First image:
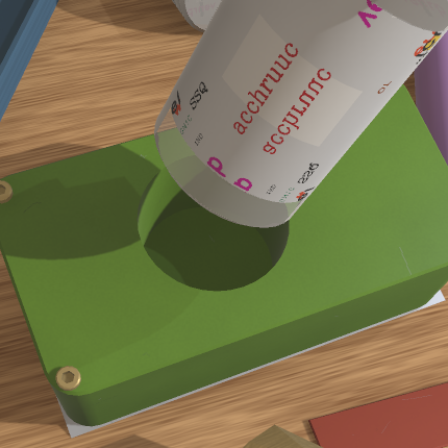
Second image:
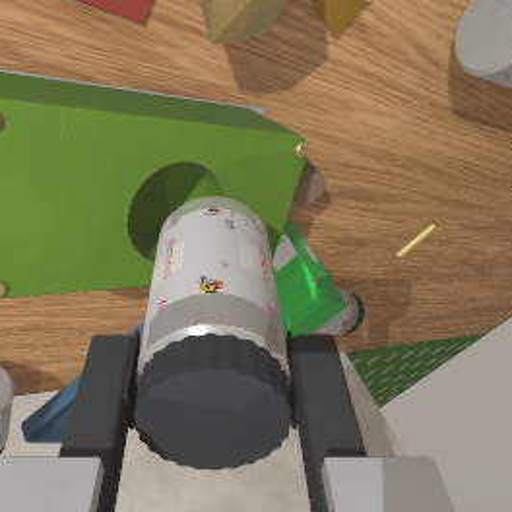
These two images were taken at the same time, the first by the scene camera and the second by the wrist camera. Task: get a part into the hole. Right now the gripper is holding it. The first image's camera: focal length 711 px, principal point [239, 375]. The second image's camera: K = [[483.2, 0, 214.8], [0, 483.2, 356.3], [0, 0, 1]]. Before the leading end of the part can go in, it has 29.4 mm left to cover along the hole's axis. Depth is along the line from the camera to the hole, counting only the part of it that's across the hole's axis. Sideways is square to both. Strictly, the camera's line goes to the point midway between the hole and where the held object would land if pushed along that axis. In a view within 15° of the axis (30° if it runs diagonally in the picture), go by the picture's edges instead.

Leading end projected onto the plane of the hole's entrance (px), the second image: [178, 213]
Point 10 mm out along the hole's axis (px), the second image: [189, 227]

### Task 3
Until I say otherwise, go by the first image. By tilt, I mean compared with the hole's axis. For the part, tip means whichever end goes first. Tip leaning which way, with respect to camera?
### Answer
Toward the camera.

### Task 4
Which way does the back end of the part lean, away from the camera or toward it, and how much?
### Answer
Away from the camera, 21 degrees.
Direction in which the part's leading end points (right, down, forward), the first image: [-0.50, 0.50, 0.71]
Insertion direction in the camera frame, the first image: [-0.11, 0.28, 0.95]
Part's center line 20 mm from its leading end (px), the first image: [267, 107]
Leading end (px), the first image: [225, 168]

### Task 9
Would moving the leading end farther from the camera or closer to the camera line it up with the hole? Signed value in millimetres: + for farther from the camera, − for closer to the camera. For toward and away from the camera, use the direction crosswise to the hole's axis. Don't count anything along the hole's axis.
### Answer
1.3

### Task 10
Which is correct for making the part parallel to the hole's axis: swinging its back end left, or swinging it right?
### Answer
Left

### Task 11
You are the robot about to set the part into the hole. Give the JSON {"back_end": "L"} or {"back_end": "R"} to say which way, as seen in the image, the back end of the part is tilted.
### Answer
{"back_end": "R"}
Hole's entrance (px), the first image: [214, 220]
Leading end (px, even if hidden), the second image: [213, 246]

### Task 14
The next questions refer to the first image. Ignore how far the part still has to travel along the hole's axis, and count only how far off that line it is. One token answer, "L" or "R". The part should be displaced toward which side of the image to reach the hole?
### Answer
L

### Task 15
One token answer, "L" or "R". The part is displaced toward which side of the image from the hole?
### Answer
R
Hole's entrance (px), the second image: [178, 216]
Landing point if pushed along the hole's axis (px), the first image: [216, 224]
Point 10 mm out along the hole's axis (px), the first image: [216, 202]
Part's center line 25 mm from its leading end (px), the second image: [213, 284]

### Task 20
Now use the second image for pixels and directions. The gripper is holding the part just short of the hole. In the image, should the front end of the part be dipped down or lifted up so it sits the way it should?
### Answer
down

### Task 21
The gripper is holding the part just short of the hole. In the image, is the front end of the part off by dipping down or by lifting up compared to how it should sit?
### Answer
up
